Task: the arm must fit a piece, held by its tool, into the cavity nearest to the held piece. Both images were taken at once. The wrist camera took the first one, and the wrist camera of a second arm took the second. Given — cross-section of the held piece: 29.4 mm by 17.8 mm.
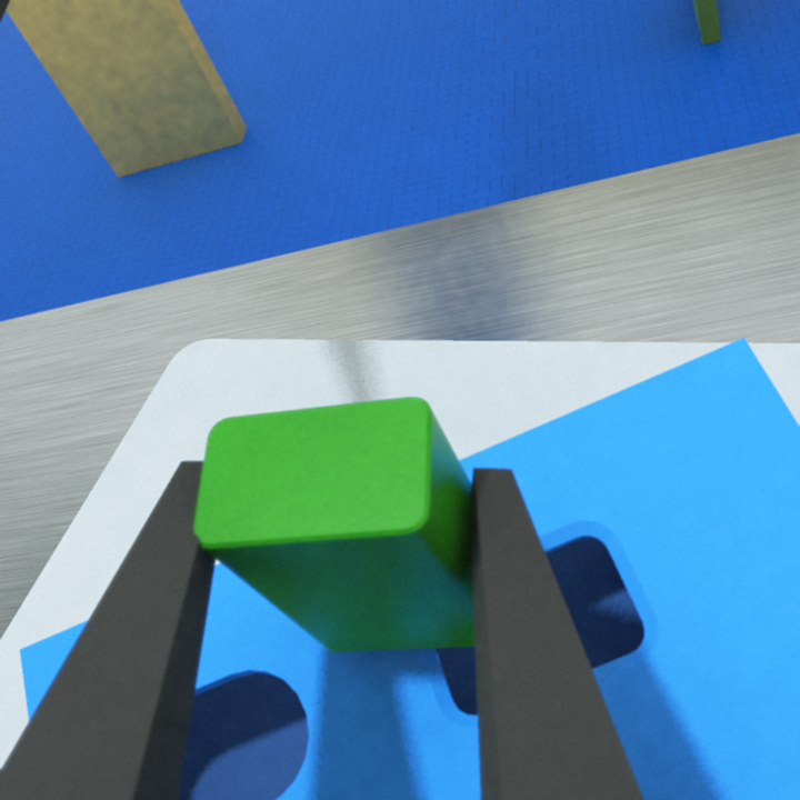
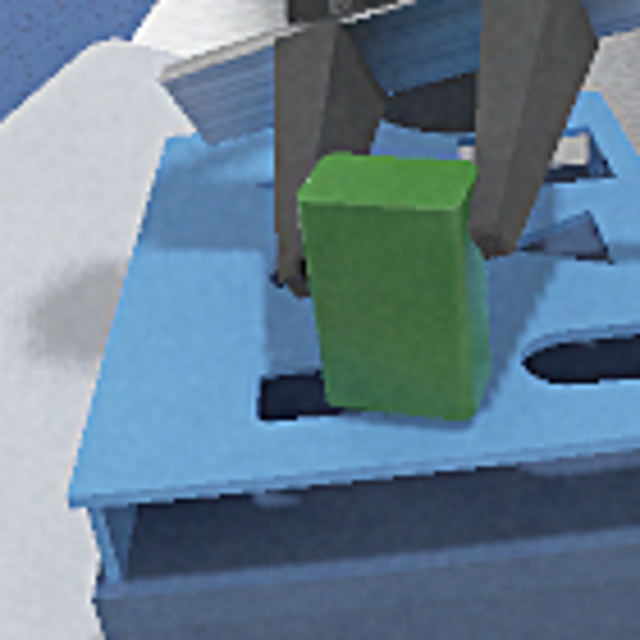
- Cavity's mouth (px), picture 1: (529, 621)
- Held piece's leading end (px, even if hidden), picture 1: (413, 593)
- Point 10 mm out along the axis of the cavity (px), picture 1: (519, 605)
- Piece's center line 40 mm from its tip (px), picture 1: (325, 487)
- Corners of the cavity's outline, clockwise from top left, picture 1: (415, 601), (597, 525), (653, 642), (458, 721)
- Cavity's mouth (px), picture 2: (333, 382)
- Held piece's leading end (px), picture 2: (409, 387)
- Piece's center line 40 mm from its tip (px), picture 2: (390, 204)
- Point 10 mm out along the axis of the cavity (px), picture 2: (327, 340)
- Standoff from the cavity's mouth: 3 mm
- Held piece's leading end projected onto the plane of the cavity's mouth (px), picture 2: (411, 402)
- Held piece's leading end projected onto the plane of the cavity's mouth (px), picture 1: (418, 599)

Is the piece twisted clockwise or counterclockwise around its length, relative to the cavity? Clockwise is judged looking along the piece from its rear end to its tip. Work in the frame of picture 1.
Clockwise

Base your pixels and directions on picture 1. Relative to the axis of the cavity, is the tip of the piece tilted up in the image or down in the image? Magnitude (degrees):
Down, 4.2 degrees

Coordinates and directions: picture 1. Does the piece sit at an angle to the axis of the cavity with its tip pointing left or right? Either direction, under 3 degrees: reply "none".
none

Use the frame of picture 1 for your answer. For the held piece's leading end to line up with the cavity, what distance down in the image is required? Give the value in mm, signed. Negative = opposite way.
+5

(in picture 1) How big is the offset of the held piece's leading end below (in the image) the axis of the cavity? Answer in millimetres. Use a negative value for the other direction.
-5

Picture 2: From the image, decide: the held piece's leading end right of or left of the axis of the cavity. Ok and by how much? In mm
Right, 15 mm

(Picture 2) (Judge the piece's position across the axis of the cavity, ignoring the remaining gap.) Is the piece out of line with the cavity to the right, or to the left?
right

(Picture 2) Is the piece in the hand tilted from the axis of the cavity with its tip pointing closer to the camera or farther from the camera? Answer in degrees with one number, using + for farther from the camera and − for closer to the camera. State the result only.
+4.5

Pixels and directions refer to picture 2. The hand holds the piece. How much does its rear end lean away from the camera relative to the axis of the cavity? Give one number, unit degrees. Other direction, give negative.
-4.5
